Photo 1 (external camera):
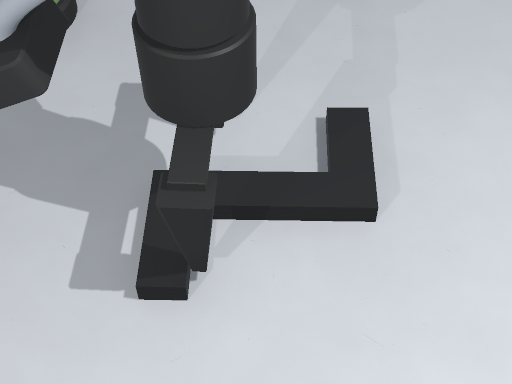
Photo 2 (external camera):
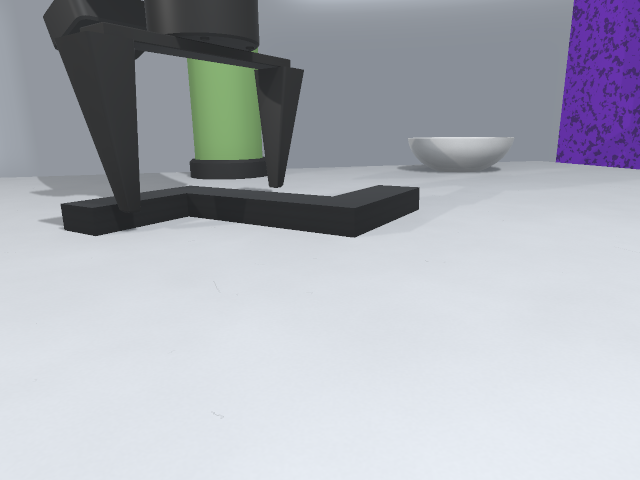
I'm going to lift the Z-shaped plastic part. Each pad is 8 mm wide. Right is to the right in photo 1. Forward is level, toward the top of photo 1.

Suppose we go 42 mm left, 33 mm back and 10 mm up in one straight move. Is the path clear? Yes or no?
No
